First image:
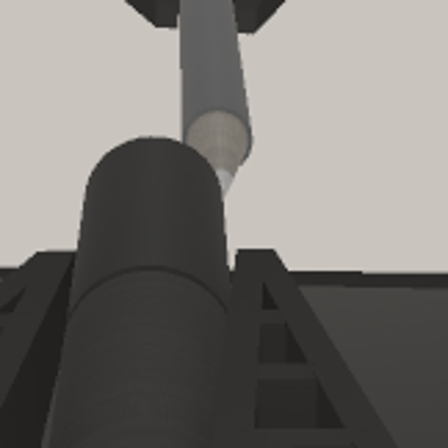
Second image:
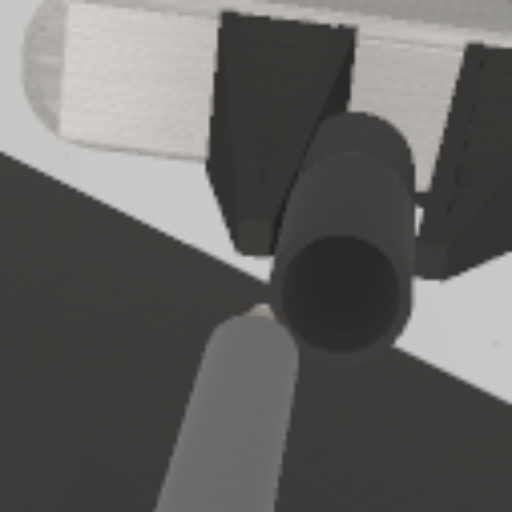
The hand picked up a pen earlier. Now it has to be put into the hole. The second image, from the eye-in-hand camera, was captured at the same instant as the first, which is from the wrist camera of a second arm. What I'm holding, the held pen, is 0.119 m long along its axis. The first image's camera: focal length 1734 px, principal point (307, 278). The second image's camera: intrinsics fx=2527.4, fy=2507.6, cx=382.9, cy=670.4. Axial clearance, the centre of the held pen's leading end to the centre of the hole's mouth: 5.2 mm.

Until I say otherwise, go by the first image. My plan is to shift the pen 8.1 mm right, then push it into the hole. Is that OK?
No. That move goes the wrong way. Shift the pen 8.1 mm left. Then push it straight in.
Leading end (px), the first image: (221, 195)
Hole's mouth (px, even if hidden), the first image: (153, 202)
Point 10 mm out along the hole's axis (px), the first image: (154, 175)
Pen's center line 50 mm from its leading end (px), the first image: (212, 84)
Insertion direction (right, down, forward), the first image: [0.07, 0.37, -0.93]
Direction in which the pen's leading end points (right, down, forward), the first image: [0.07, 0.37, -0.93]
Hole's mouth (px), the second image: (340, 294)
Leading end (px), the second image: (264, 307)
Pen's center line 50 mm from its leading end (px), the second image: (232, 437)
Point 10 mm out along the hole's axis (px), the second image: (338, 316)
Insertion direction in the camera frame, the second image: [0.01, -0.37, 0.93]
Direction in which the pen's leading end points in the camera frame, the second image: [0.01, -0.37, 0.93]
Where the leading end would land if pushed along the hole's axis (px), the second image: (266, 296)
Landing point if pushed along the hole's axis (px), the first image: (223, 209)
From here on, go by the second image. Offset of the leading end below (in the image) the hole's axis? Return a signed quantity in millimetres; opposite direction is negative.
0.2
